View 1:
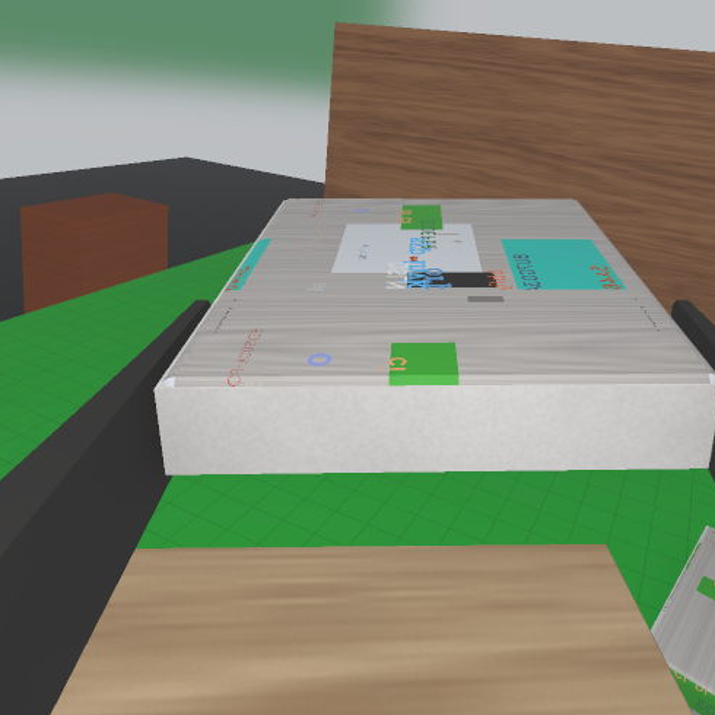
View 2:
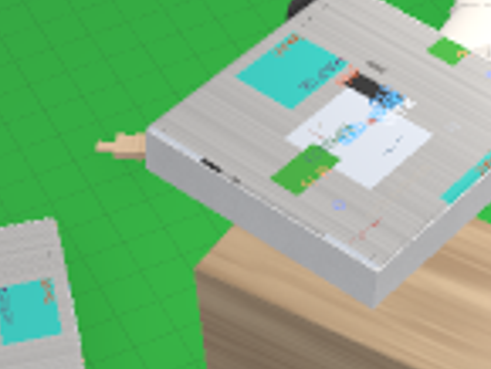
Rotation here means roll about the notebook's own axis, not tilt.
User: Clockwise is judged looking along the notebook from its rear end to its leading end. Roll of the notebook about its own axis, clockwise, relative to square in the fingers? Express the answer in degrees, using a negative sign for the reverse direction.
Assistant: 1
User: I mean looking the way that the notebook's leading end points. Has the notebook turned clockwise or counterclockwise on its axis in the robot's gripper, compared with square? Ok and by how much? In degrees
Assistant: clockwise, 1°
